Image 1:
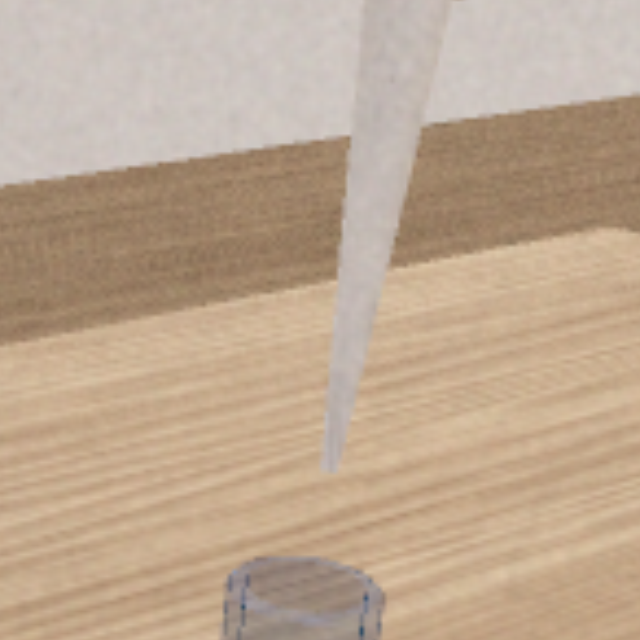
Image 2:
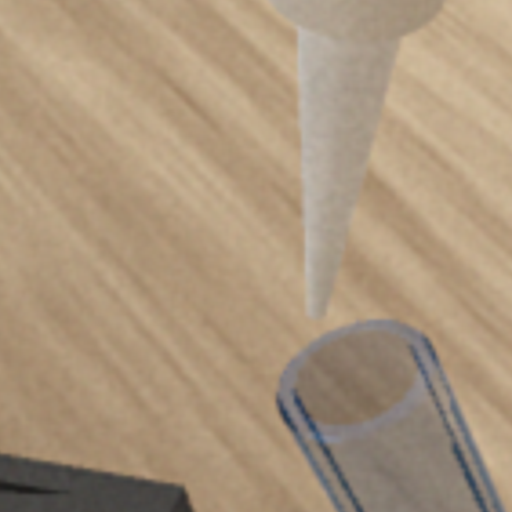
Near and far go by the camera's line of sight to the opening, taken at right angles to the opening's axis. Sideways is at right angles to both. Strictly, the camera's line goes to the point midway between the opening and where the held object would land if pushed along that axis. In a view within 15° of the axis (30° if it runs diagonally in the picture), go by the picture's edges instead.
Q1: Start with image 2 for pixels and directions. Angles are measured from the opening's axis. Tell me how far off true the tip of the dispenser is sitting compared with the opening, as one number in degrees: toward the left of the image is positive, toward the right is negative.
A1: 16°
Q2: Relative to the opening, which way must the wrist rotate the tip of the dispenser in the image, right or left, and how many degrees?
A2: Right, 16 degrees
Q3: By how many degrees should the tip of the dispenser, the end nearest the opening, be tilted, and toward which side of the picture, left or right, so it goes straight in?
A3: 16° to the right
